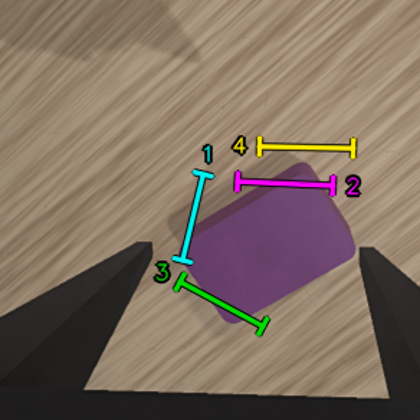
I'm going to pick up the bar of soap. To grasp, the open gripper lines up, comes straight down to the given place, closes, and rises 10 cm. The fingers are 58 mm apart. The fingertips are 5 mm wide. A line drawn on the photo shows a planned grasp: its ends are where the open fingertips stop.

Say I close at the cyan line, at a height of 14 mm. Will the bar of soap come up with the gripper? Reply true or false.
false
